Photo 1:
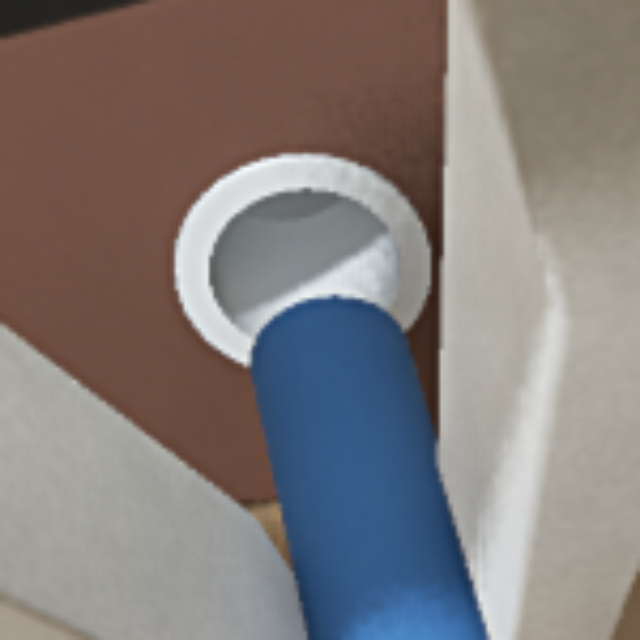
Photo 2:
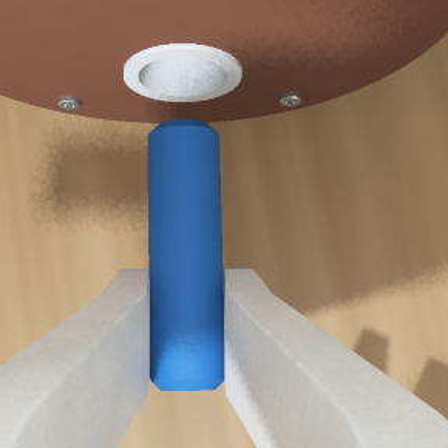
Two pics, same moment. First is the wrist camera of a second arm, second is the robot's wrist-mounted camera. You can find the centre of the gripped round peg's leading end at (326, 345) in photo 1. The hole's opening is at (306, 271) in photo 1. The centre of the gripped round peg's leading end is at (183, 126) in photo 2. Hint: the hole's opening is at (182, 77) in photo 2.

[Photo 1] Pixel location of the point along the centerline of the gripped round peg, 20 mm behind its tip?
(363, 486)
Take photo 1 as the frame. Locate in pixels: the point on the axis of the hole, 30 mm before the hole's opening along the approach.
(344, 454)
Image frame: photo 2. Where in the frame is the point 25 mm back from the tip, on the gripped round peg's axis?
(185, 252)
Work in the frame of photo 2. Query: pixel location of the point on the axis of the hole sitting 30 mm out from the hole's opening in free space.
(183, 224)
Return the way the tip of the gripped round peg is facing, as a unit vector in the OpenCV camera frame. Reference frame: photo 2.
[-0.02, -0.99, 0.15]
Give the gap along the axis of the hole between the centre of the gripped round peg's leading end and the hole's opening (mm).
9.4
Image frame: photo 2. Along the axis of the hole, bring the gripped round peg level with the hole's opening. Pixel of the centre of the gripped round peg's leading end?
(183, 82)
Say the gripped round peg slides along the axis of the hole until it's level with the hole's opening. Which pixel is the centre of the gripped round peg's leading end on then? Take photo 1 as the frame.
(315, 292)
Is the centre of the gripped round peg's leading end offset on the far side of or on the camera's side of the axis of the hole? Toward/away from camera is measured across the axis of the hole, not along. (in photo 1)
Far side
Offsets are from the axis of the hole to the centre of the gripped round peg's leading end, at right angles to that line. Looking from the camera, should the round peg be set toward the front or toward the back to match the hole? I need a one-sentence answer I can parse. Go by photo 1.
It should be set toward the front.
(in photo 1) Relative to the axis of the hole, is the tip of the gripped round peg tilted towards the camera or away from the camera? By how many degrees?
5° towards
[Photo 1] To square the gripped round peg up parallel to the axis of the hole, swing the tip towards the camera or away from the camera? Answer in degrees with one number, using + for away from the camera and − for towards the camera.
5
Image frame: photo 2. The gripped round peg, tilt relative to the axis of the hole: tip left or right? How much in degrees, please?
1° left
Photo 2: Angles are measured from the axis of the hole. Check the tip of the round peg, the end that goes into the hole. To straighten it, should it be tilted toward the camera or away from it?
Away from it
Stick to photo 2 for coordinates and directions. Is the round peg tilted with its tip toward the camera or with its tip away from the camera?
It's tilted 5° with its tip toward the camera.
